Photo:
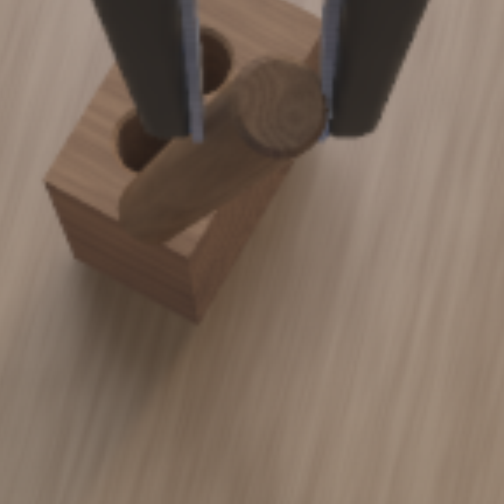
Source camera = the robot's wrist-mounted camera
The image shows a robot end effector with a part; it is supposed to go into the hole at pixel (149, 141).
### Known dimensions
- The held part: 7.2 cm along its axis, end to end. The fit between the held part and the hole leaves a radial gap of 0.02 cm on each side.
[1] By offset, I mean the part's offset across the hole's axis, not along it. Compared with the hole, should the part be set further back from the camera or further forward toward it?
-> Further back
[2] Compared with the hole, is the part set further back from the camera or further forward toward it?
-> Further forward
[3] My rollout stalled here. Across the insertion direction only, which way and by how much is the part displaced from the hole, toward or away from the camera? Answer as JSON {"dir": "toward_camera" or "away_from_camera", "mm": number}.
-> {"dir": "toward_camera", "mm": 14.5}
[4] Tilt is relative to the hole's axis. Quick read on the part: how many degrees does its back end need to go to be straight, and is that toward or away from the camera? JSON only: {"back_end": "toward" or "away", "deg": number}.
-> {"back_end": "away", "deg": 15.8}
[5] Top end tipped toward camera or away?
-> toward
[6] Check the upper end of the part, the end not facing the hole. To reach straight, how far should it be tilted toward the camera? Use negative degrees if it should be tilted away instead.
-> -15.8°
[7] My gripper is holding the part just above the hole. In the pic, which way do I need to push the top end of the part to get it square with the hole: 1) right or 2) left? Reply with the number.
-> 2
